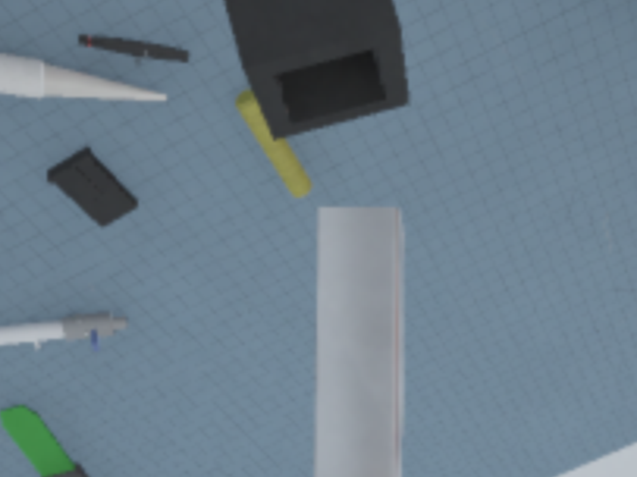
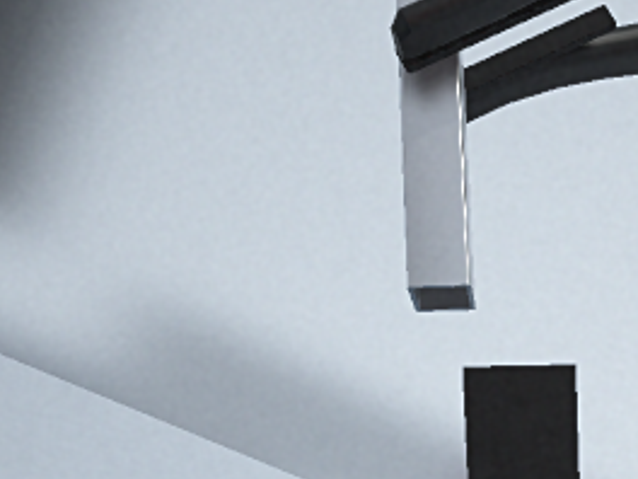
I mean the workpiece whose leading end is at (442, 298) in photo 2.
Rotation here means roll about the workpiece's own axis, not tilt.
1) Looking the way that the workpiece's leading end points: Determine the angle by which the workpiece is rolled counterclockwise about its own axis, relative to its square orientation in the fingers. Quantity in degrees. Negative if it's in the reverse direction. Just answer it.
0
